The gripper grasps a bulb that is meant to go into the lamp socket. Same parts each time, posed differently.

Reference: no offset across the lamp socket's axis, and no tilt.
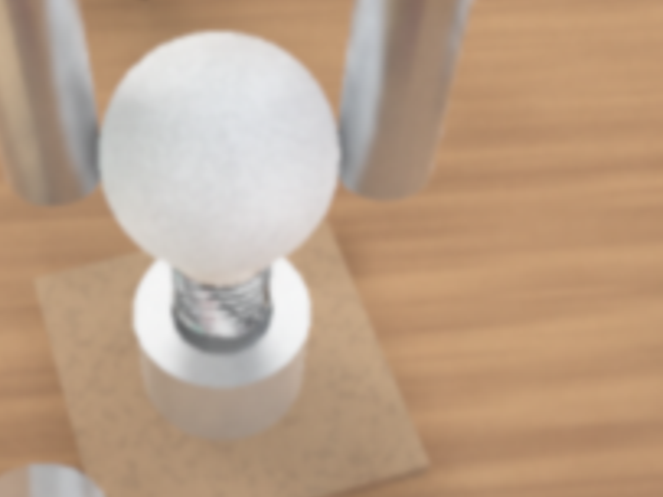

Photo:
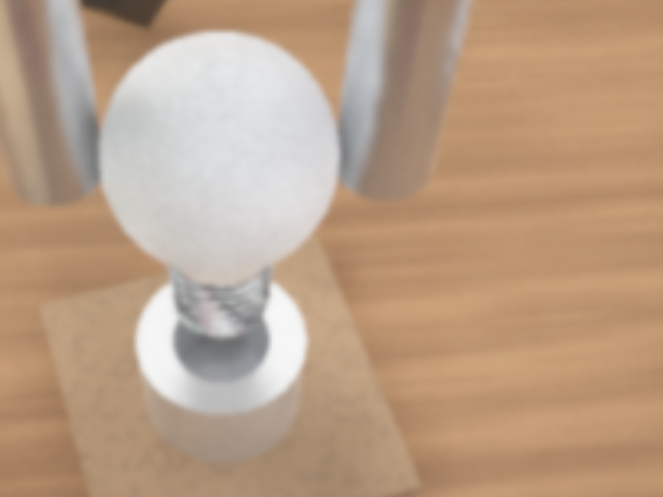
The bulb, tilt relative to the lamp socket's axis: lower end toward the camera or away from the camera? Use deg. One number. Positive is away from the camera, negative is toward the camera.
0

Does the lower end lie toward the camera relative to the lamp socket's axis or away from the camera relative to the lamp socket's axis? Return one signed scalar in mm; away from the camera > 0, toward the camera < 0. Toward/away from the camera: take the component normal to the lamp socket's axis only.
0
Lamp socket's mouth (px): (221, 338)
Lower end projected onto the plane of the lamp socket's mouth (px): (221, 337)

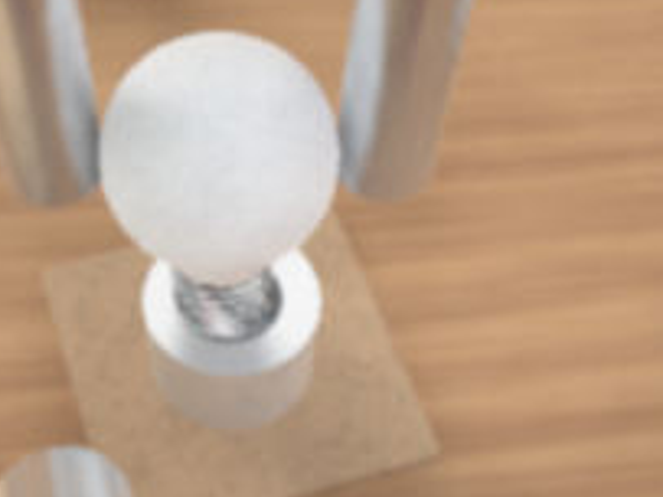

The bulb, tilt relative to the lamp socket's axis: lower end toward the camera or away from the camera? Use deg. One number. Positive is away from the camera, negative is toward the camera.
0

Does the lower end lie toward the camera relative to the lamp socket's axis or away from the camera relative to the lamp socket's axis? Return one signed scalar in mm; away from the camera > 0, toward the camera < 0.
-1
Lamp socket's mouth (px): (231, 298)
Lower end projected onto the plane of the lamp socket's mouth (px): (221, 304)

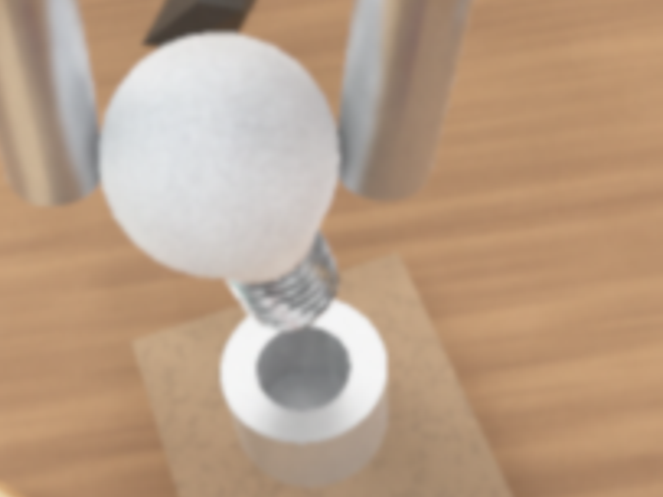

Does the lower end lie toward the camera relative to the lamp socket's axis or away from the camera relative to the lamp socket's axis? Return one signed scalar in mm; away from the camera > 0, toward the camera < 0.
3
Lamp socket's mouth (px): (303, 367)
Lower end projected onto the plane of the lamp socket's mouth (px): (302, 351)
